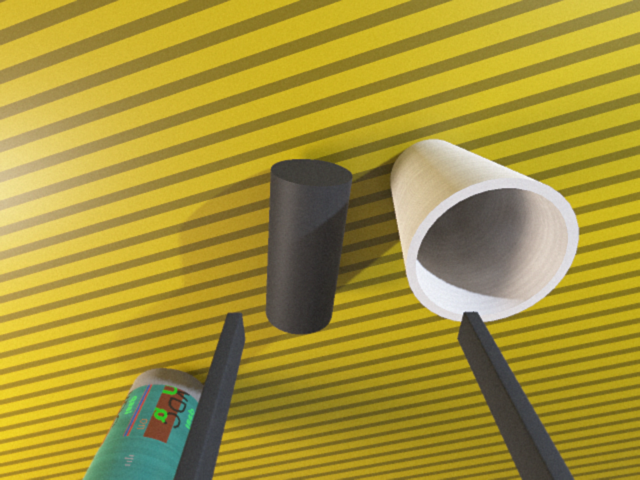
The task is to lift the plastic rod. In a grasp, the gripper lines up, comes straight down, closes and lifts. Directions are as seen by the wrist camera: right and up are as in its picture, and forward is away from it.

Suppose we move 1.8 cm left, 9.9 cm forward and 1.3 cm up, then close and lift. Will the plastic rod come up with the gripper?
Yes.

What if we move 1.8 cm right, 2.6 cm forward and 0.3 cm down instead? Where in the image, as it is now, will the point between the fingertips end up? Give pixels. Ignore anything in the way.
[395, 315]
